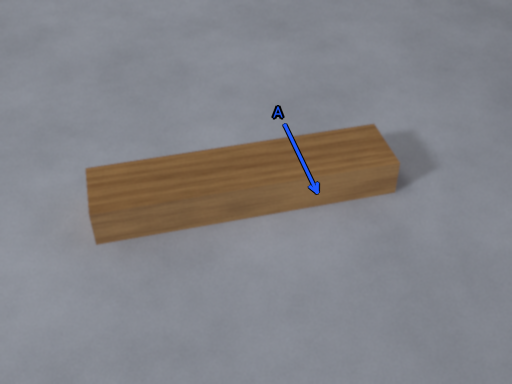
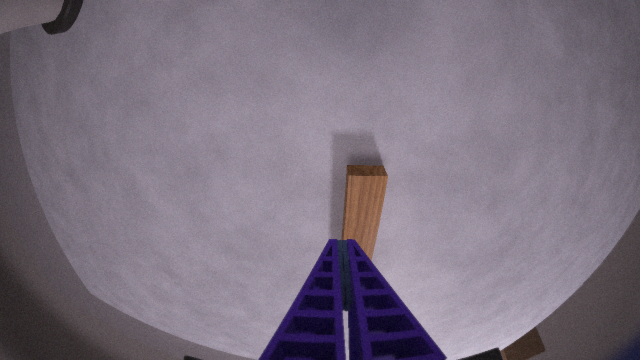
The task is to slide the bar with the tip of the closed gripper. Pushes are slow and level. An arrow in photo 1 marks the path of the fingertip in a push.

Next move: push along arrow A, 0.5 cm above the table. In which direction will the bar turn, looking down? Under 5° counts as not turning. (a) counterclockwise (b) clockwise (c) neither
b

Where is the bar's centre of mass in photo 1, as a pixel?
(243, 180)
